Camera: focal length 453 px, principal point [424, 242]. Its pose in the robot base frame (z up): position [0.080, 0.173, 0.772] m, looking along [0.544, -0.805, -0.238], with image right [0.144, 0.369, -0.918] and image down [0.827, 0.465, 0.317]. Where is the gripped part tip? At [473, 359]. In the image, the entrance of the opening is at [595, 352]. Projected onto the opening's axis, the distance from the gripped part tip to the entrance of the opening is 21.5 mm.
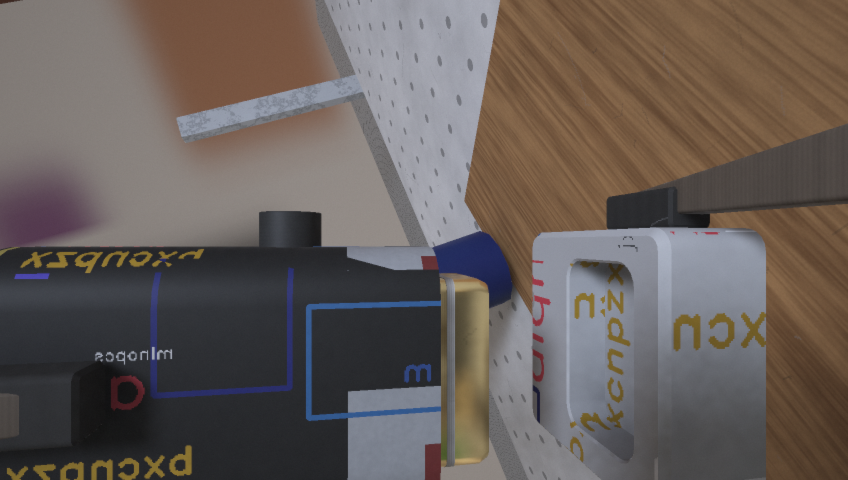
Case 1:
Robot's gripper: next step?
It's lined up and straight, so slide it straight in.
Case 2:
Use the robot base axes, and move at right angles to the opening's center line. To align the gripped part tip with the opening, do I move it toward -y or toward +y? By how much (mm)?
1 mm -y
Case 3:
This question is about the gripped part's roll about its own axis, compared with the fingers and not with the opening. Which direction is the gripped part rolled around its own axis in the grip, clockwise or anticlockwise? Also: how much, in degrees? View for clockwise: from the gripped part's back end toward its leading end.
0.0 deg
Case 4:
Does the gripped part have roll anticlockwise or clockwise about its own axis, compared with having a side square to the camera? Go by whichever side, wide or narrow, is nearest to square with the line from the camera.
clockwise
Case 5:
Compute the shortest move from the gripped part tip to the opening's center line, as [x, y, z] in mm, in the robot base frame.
[0.4, -0.7, -0.1]
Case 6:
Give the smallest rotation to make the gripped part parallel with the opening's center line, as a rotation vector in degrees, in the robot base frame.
[0, 0, 0]
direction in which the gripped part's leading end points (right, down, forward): [0.98, 0.00, 0.19]
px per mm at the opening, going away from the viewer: 3.2
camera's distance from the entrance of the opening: 8.3 cm
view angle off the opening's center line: 59.4 deg
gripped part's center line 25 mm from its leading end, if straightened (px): [309, 367]
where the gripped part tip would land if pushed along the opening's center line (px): [598, 353]
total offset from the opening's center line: 1 mm
